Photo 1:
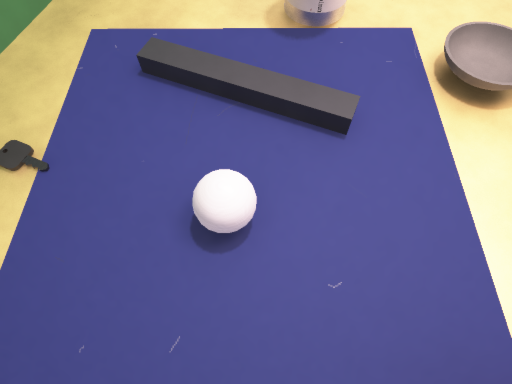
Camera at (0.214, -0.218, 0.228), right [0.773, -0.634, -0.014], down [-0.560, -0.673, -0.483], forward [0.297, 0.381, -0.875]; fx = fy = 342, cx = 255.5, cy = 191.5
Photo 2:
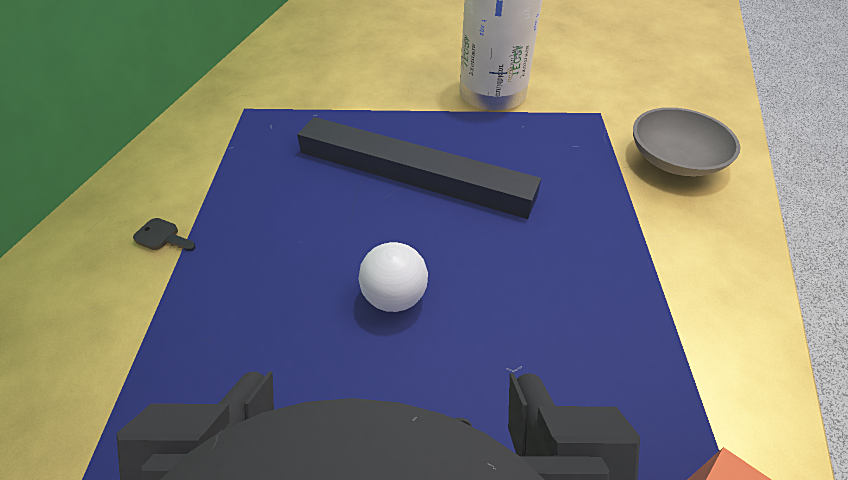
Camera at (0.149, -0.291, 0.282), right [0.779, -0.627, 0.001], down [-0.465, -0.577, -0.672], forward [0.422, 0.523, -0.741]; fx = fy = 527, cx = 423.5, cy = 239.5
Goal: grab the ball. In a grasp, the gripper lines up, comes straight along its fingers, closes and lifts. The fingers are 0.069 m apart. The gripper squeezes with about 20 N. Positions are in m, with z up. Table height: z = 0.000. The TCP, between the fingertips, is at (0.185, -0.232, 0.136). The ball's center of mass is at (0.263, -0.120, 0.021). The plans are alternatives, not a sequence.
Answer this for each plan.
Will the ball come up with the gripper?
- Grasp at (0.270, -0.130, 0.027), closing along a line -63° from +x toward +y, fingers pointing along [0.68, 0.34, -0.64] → Yes
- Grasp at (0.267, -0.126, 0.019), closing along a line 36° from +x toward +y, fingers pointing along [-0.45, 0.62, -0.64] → Yes
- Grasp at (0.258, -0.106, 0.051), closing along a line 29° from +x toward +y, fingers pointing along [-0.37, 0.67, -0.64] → No
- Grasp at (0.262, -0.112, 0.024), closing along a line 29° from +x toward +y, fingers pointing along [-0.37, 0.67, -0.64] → Yes
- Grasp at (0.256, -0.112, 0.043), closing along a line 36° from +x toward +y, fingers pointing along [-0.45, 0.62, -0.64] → No
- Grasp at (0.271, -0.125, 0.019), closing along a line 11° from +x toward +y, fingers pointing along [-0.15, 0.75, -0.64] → Yes
